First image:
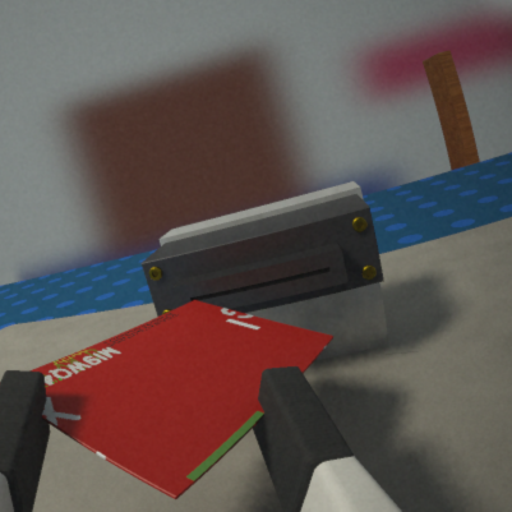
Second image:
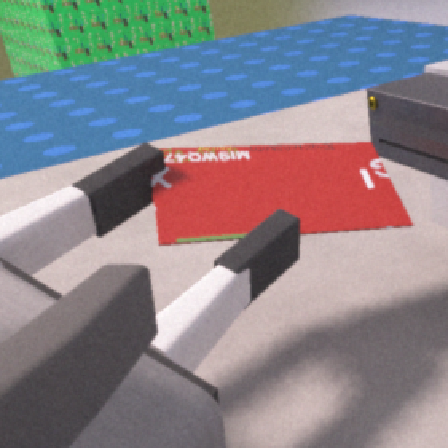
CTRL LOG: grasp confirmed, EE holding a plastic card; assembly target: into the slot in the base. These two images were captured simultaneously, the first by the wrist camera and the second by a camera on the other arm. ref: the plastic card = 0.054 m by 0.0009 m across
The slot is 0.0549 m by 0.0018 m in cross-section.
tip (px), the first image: [259, 318]
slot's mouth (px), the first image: [258, 285]
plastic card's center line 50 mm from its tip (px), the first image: [174, 374]
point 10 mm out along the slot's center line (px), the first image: [256, 294]
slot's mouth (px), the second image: [422, 153]
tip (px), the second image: [391, 181]
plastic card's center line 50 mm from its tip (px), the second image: [259, 188]
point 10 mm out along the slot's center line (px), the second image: [403, 160]
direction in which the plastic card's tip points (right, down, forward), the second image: [0.93, -0.09, 0.35]
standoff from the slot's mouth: 16.7 mm
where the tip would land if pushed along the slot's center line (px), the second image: [423, 169]
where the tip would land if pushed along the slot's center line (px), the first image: [263, 301]
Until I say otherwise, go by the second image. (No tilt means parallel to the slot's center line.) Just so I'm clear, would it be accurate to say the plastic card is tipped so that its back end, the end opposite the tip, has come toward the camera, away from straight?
No
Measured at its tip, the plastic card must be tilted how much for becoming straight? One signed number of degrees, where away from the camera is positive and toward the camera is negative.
+14°
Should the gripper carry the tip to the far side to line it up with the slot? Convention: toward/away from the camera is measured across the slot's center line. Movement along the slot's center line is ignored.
no
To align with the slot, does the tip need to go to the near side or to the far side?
near side
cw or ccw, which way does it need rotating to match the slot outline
ccw
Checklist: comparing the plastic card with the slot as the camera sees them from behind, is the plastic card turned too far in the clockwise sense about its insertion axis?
Yes
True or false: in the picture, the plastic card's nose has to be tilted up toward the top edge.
True
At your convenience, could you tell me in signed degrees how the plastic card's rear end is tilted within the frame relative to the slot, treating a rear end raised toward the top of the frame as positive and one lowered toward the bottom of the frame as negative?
+15°
